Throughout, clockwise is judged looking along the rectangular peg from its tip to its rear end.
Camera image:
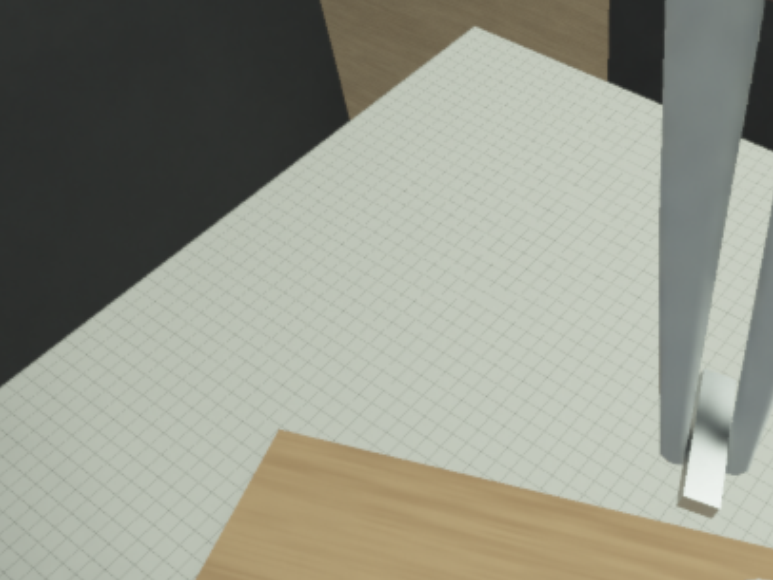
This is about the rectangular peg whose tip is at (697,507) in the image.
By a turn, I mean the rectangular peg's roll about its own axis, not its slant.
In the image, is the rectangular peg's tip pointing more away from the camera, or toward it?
Toward
